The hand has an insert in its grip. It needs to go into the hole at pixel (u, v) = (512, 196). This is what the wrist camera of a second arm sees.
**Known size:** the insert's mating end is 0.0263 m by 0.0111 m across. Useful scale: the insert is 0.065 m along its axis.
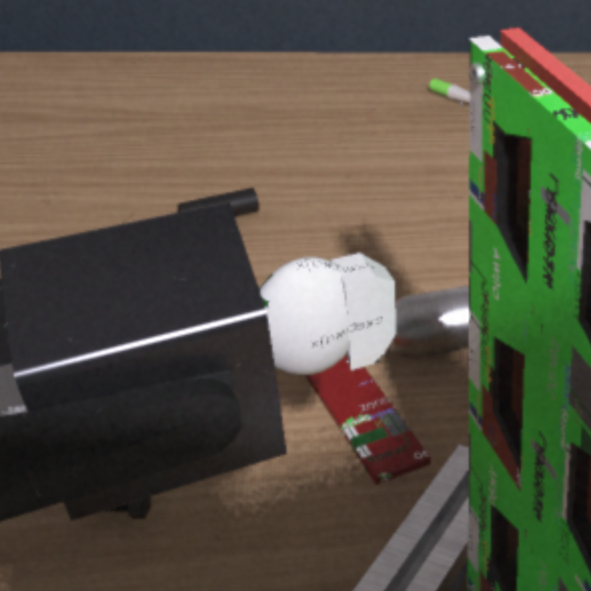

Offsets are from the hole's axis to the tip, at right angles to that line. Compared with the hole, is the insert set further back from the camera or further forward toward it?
Further back
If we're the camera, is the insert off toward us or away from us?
away from us
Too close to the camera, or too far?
Too far.
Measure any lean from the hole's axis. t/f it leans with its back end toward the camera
false
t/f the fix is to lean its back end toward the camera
true
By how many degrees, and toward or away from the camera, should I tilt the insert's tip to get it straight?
3 degrees, away from the camera.
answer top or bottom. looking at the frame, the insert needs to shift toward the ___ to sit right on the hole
top
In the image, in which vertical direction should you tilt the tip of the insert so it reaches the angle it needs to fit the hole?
Down
